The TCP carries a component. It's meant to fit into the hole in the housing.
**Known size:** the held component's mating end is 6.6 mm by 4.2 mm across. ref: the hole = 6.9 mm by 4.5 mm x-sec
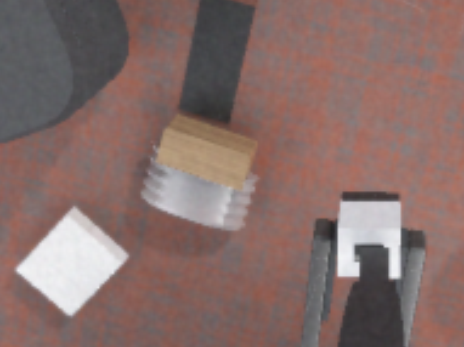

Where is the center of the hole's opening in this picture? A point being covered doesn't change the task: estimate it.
(368,253)

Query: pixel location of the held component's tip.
(375,255)

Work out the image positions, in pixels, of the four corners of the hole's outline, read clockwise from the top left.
(353,243), (384,244), (383,262), (353,262)

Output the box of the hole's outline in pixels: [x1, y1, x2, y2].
[353, 243, 384, 262]

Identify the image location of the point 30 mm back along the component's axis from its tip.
(373,325)

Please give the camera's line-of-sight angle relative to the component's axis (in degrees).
28°

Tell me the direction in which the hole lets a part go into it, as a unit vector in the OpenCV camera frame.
[0.04, -0.48, 0.87]

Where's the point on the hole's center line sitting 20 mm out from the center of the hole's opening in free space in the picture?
(366,289)

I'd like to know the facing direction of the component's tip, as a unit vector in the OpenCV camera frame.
[0.04, -0.57, 0.82]

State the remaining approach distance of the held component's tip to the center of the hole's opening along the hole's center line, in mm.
1.6 mm

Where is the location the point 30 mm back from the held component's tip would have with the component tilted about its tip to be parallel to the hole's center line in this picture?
(373,312)

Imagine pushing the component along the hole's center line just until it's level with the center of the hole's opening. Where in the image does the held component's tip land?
(375,252)

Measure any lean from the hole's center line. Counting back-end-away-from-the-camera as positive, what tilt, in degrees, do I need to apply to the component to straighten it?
-6 degrees

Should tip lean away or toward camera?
away

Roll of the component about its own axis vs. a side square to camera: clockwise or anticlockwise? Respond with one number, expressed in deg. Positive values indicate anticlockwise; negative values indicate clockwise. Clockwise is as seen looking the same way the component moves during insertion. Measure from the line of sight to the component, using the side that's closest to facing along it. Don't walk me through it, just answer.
2

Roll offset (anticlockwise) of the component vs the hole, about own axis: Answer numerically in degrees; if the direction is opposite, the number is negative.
1
